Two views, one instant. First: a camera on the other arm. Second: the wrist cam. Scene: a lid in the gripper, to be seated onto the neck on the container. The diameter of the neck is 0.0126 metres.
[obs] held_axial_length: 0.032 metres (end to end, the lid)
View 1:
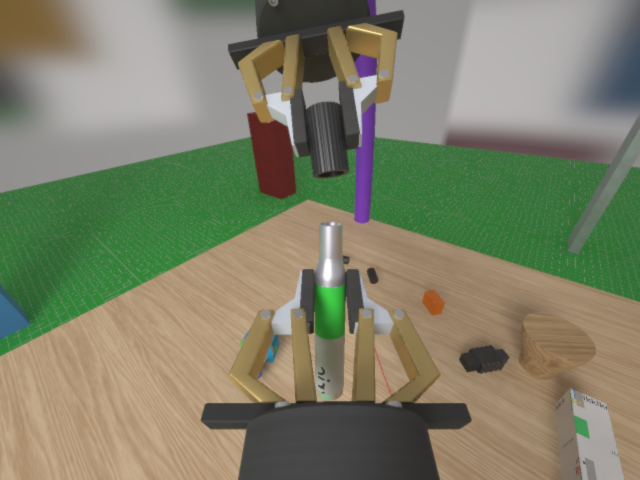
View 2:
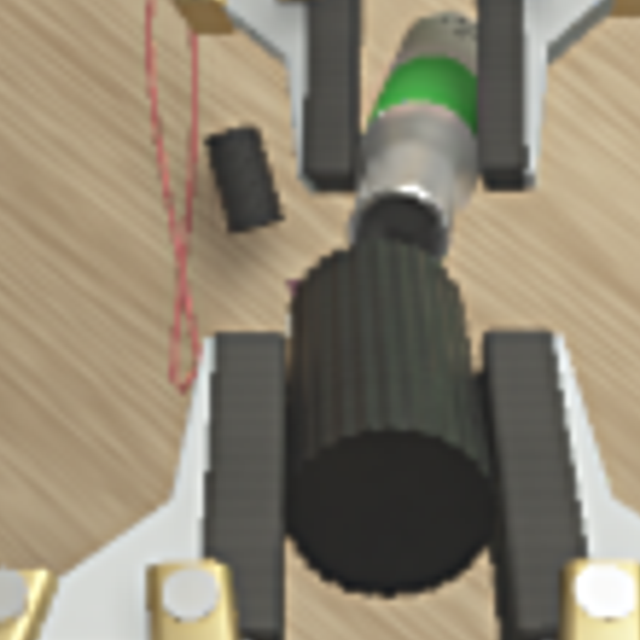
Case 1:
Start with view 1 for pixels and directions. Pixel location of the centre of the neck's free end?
x=330, y=223
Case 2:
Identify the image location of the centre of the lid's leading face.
x=331, y=174
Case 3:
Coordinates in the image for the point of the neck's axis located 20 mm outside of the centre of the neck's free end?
x=331, y=184
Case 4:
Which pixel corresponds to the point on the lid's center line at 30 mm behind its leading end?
x=323, y=114
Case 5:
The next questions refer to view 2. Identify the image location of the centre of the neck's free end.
x=397, y=236
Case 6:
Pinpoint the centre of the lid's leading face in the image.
x=376, y=316
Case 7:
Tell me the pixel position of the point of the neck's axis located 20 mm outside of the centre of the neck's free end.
x=381, y=296
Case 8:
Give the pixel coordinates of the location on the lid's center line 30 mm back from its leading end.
x=389, y=502
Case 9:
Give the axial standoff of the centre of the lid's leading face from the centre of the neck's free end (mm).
25.2 mm
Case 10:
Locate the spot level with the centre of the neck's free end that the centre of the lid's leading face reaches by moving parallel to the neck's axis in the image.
x=397, y=236
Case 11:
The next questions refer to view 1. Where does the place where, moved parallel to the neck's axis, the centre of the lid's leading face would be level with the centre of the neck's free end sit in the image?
x=330, y=223
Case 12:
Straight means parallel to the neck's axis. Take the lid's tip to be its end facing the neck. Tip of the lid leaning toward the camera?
Yes
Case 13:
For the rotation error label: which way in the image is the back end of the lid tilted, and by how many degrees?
Left, 8°
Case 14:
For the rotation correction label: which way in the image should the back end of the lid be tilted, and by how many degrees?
Right, 8°
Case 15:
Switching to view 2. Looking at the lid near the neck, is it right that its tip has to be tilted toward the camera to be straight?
No
